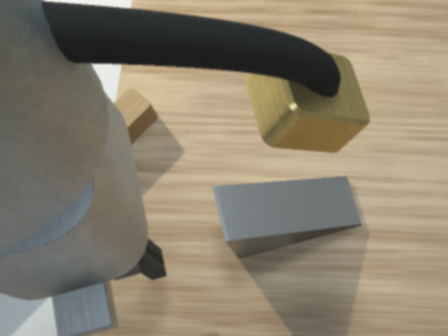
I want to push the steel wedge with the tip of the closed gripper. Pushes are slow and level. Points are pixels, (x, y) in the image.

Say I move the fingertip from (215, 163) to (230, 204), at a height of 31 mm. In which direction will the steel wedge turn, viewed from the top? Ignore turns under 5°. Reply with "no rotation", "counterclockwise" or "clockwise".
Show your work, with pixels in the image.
In the image, it goes mostly down.
The center of mass is at (273, 215). Projected to the push's height, it's at (269, 204).
The push's line passes left of the center of mass.
Pushing down, left of the center of mass, turns it counterclockwise.
Answer: counterclockwise
